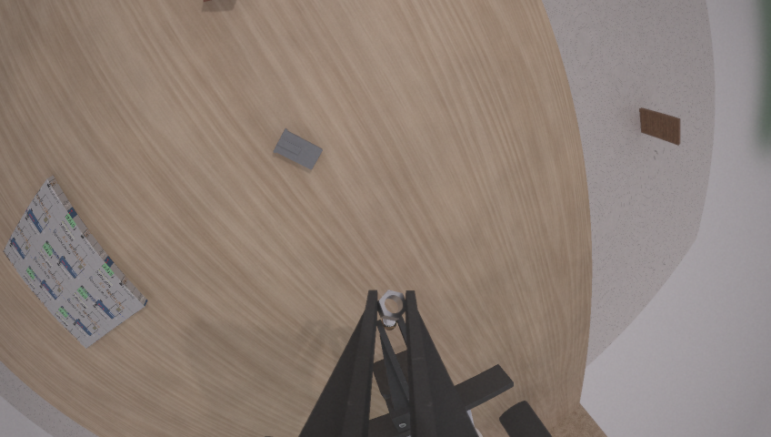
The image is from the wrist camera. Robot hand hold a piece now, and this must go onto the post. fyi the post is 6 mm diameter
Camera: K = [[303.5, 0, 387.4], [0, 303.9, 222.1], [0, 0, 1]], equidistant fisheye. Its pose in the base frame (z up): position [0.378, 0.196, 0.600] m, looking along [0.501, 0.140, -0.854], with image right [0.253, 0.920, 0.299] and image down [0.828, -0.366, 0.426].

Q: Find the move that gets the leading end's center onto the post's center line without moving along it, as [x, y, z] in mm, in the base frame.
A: [1.6, -1.2, 1.9]

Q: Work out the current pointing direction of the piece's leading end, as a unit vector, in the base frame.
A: [0.74, -0.34, -0.58]

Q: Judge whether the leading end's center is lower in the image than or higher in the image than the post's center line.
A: higher

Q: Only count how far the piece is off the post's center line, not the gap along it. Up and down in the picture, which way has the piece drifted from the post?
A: Up

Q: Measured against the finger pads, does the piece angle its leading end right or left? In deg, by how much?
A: left, 18 degrees

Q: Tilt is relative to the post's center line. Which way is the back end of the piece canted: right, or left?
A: It's canted right.

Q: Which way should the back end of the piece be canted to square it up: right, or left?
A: It should be canted left.

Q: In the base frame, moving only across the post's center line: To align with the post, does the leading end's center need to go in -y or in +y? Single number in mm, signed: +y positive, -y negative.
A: -1
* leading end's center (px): (389, 307)
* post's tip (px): (389, 319)
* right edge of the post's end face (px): (395, 319)
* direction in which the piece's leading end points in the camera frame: [-0.30, 0.49, 0.82]
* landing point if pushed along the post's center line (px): (389, 313)
